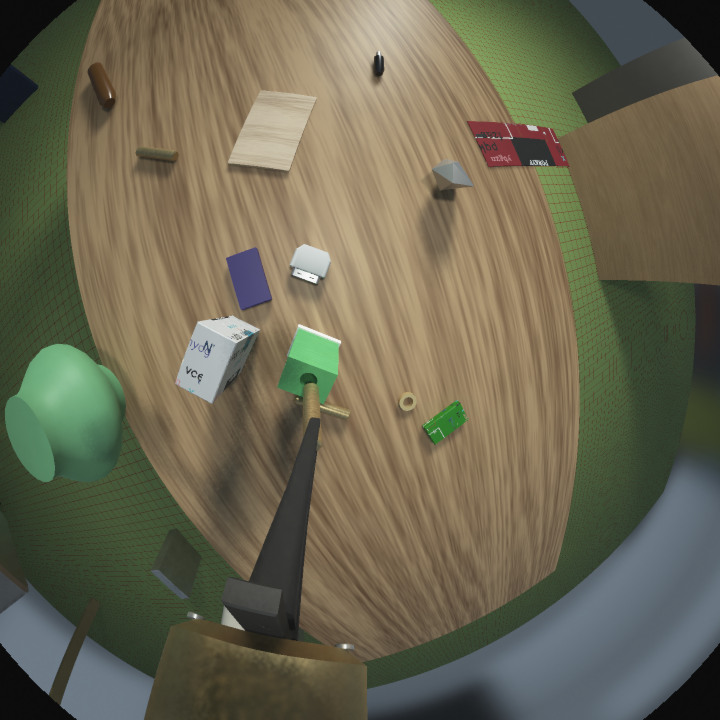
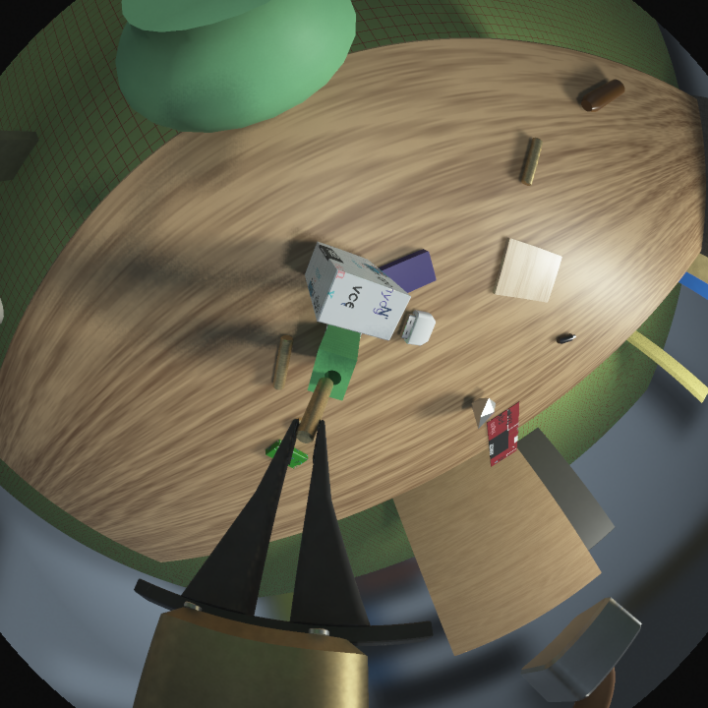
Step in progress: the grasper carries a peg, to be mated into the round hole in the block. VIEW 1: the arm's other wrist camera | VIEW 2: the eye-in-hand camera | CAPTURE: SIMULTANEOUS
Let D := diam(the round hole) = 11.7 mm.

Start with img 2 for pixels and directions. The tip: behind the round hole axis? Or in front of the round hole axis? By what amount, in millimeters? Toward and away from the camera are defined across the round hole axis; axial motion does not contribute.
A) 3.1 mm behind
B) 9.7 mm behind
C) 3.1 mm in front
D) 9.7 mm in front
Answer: A

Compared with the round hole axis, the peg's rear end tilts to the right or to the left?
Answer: left

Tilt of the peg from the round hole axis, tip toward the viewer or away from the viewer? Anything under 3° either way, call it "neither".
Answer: toward
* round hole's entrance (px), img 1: (308, 380)
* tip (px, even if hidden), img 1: (311, 388)
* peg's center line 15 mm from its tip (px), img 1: (311, 403)
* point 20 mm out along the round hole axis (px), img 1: (305, 398)
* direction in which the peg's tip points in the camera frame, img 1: [-0.14, -0.56, 0.81]
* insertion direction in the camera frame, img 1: [-0.06, -0.47, 0.88]
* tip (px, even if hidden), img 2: (326, 382)
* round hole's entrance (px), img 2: (332, 377)
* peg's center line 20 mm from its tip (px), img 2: (318, 402)
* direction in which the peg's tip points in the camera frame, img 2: [0.18, -0.54, 0.82]
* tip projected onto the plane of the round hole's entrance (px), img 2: (326, 380)
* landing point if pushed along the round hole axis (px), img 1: (311, 385)
